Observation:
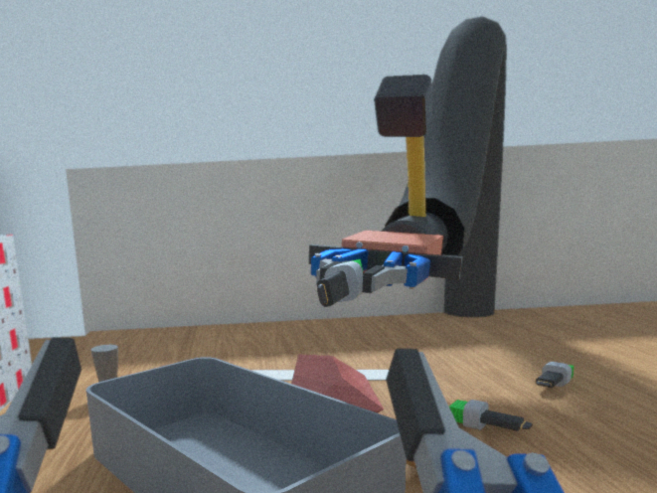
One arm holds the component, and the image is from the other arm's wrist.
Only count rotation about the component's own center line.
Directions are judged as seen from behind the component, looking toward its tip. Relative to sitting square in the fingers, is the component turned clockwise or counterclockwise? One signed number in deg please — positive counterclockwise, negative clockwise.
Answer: -16

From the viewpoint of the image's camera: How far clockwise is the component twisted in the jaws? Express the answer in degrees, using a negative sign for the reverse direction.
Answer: -16
